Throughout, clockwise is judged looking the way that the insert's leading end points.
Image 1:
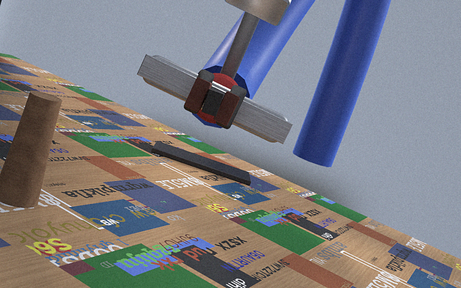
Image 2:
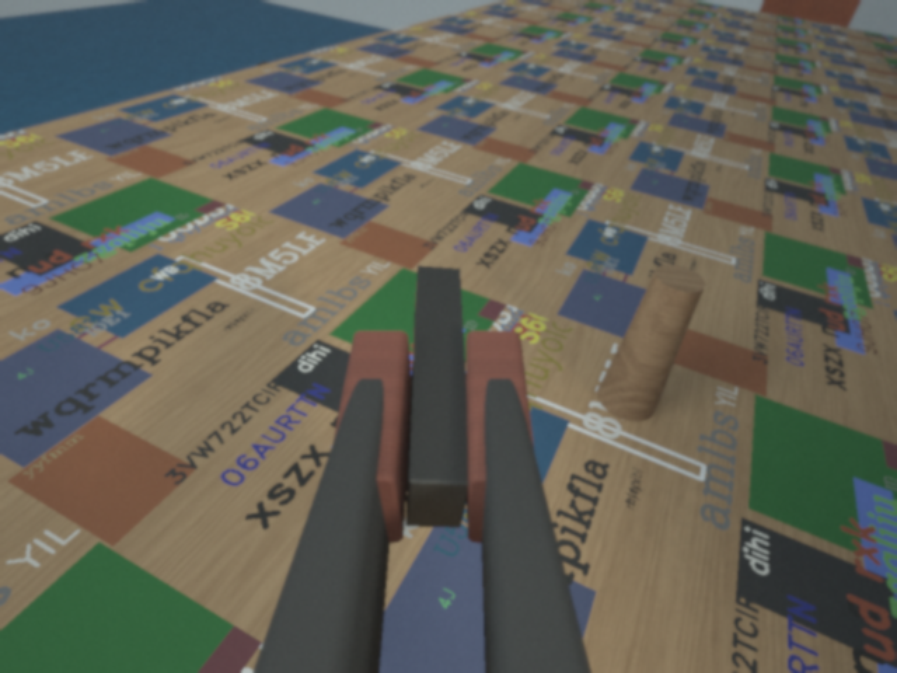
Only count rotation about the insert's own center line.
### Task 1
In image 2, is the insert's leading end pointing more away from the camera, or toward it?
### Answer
away
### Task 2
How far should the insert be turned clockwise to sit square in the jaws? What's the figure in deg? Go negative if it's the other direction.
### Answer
-6.0
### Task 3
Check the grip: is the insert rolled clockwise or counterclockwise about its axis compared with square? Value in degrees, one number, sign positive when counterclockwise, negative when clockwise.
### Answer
-6.0
